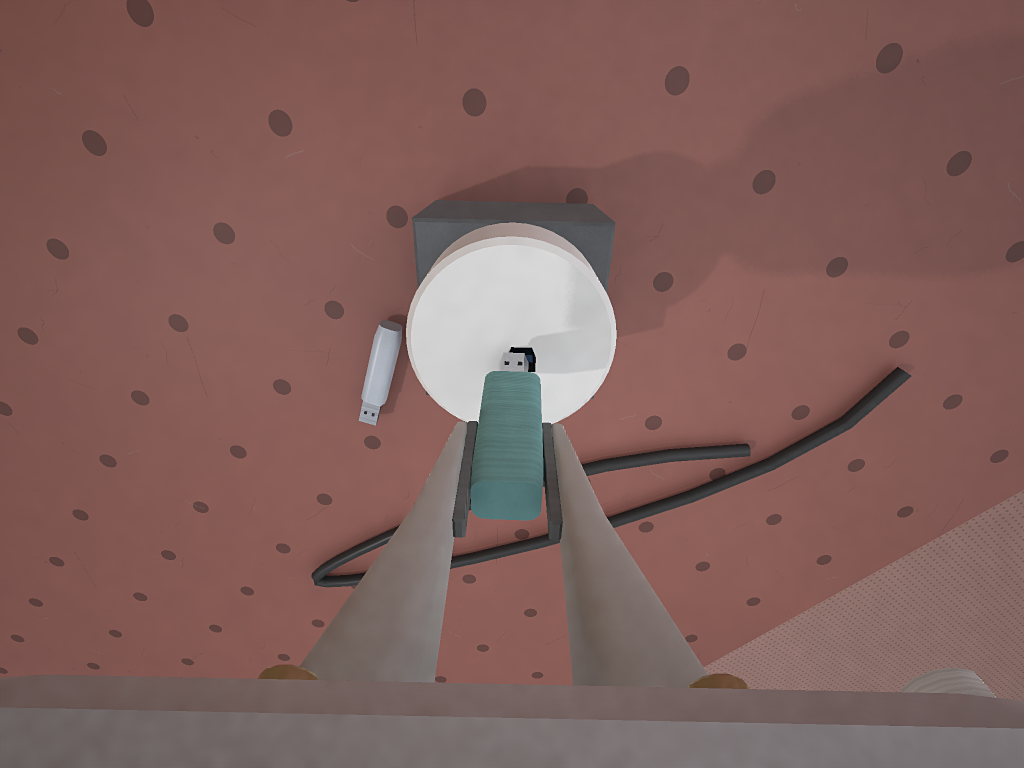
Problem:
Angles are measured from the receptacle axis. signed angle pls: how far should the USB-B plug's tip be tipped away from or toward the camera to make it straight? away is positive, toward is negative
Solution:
+6°

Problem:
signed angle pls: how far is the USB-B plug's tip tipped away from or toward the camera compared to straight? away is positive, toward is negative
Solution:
-6°

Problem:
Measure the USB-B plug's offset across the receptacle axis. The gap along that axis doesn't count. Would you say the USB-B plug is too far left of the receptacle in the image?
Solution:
Yes

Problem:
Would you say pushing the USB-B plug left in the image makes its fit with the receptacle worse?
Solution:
Yes
